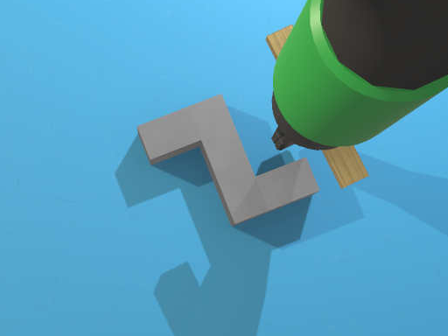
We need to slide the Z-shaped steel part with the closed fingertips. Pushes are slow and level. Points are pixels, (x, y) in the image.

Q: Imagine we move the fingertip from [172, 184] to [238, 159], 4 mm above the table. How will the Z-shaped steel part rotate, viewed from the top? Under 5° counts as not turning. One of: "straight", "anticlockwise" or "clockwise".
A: straight
